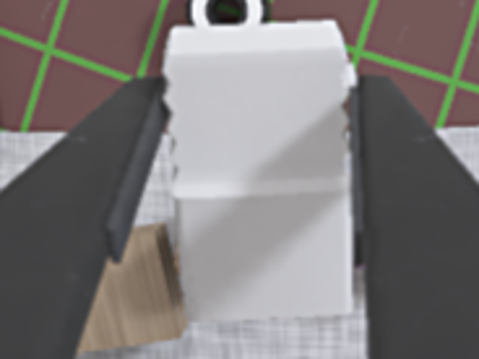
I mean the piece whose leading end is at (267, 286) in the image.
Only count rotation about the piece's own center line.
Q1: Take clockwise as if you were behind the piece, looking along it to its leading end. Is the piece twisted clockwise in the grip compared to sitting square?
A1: No
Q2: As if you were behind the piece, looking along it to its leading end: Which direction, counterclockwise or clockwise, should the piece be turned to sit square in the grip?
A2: Clockwise
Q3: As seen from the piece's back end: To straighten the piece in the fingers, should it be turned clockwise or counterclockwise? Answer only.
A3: Clockwise
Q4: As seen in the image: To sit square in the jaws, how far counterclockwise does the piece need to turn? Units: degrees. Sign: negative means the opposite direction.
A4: -5.4
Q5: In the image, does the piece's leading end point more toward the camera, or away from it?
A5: Away
